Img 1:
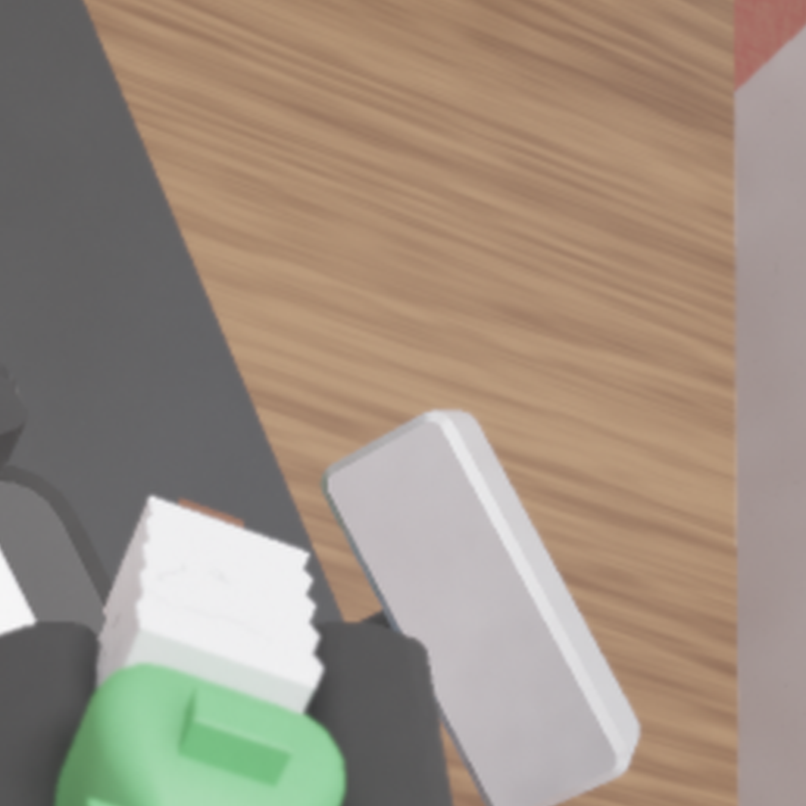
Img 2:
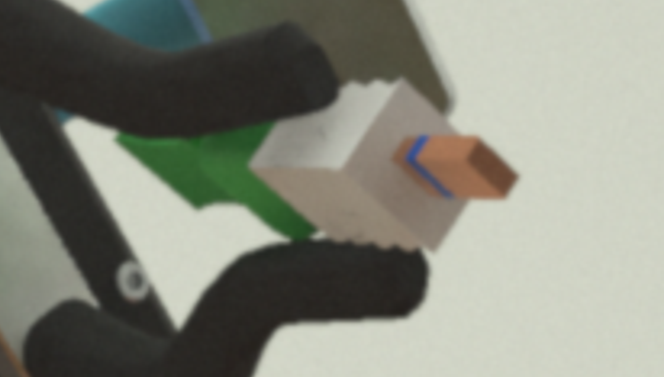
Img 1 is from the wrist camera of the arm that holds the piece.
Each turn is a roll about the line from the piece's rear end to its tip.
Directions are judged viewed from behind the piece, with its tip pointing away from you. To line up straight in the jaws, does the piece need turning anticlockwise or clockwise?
anticlockwise
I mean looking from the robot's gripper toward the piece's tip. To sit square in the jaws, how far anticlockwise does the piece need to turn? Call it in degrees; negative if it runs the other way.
21
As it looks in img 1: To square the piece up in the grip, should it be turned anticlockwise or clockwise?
anticlockwise
